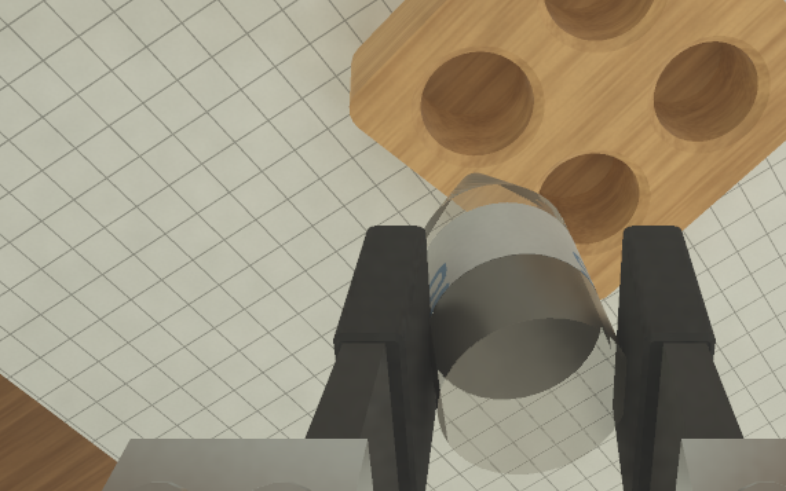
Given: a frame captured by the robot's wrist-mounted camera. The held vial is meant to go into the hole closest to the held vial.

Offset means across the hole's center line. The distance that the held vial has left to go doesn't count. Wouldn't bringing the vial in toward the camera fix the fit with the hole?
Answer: No

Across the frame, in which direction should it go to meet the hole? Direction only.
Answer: right

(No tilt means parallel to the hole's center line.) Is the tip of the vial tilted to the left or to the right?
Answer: The tip is tilted to the left.
